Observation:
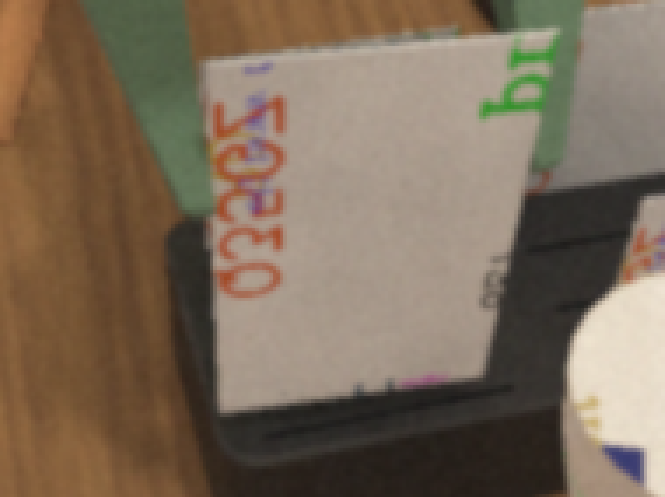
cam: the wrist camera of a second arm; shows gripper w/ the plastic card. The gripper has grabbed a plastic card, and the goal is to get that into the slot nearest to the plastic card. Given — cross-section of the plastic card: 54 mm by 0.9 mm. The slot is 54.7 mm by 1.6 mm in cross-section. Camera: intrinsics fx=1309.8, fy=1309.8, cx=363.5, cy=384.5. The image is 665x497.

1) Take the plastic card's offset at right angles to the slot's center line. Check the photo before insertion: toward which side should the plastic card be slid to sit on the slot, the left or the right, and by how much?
The right, 8.2 mm
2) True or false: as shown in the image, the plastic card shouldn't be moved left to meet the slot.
True
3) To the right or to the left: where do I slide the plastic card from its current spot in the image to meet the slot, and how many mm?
To the right, 8.2 mm
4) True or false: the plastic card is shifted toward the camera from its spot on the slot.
True
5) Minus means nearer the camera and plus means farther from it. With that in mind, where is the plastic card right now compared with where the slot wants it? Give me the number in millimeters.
-2.6 mm
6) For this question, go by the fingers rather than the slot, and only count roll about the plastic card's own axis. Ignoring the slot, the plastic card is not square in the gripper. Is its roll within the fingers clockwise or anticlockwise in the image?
Clockwise
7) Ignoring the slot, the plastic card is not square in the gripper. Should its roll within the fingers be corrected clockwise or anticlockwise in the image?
Anticlockwise
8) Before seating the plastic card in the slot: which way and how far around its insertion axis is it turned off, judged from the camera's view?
clockwise 4°
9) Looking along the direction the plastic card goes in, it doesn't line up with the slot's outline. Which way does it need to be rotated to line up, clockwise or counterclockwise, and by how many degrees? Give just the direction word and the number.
counterclockwise 4
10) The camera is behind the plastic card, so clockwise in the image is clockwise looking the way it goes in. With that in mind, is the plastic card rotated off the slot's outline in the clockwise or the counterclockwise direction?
It's rotated off in the clockwise direction.
